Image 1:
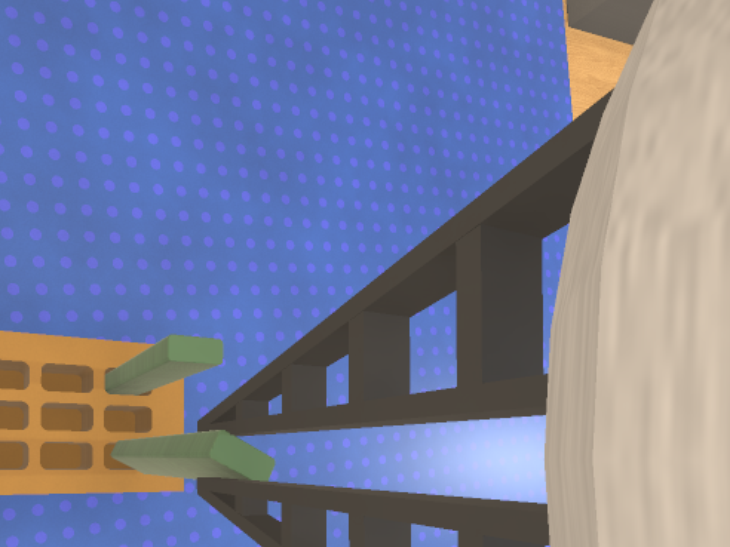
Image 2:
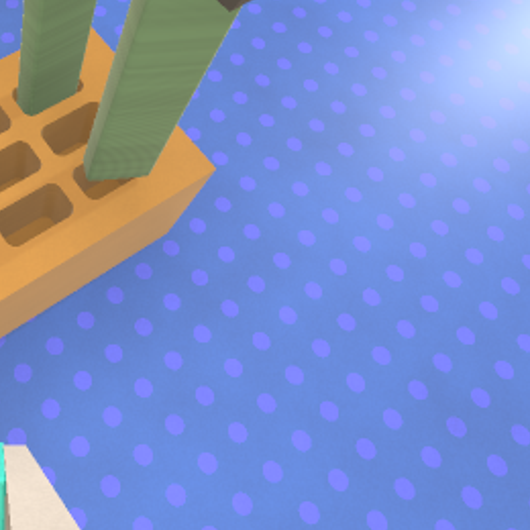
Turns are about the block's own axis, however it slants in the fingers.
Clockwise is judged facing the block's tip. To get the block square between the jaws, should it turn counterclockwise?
No
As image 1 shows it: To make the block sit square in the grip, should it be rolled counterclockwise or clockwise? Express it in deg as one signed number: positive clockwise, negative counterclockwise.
-26
